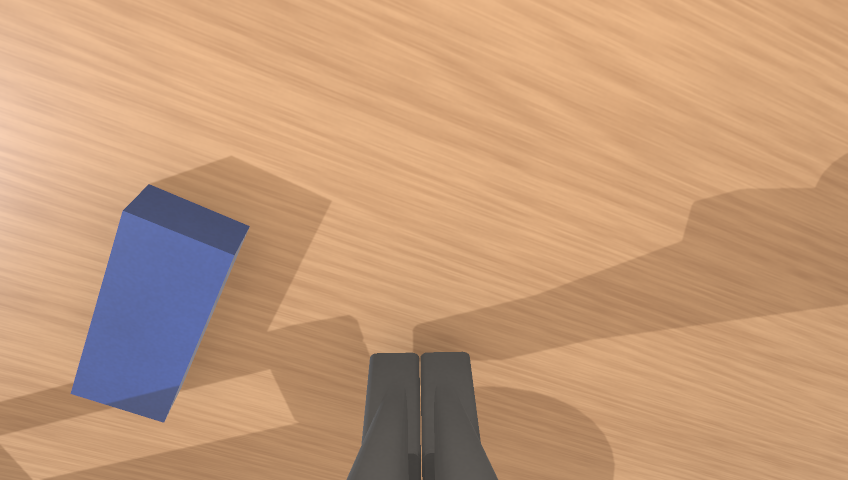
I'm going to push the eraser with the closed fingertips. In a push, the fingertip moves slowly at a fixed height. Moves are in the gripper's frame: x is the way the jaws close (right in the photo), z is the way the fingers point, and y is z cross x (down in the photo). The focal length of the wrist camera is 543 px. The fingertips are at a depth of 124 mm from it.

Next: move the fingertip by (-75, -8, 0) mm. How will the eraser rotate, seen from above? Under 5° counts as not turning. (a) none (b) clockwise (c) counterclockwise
b

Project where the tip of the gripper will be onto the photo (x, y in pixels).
(75, 348)

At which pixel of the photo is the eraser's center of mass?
(157, 312)

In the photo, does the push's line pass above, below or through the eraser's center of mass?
Below it
